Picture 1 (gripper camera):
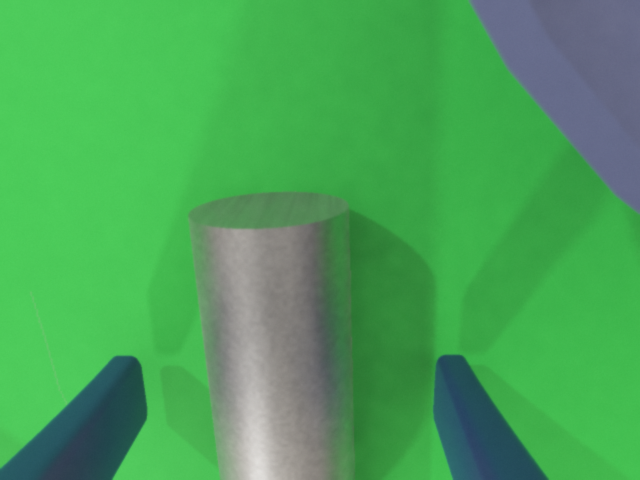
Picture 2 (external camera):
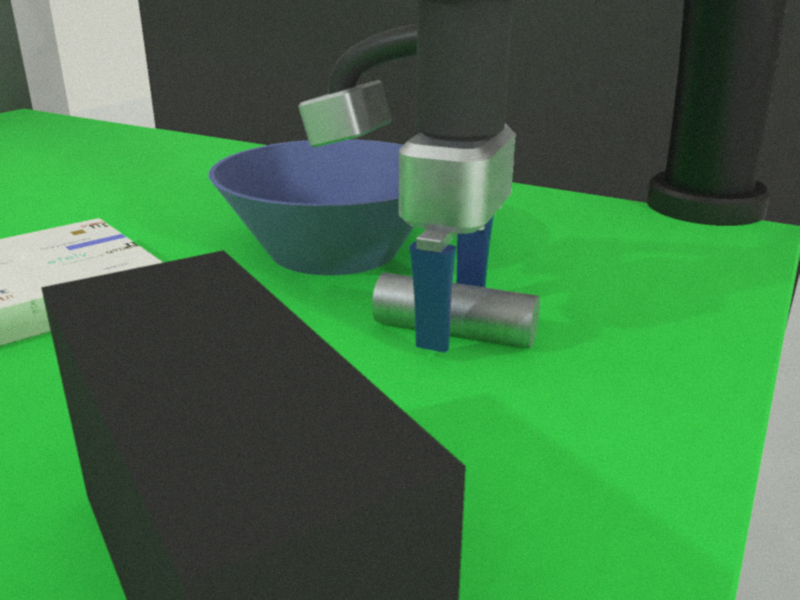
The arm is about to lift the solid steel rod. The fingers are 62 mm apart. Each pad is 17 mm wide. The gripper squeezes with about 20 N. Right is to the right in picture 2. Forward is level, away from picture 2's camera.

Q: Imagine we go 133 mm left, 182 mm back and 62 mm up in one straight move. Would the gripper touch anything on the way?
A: Yes
